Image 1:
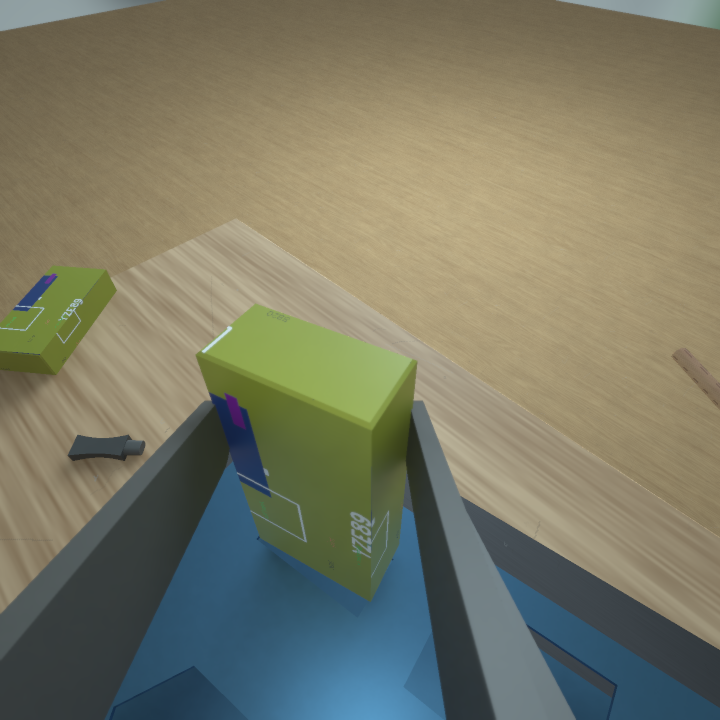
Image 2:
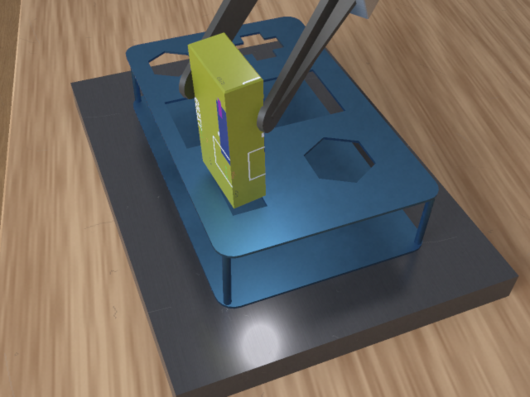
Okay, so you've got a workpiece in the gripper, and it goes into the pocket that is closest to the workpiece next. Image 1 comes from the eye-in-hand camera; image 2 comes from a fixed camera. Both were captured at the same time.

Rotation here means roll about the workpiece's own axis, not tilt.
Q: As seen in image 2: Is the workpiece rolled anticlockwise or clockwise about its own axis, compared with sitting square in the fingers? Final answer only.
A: Clockwise

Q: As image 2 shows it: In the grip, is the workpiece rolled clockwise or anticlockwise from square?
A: Clockwise

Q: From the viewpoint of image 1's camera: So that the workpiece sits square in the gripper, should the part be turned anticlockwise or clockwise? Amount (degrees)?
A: 28.7 degrees anticlockwise
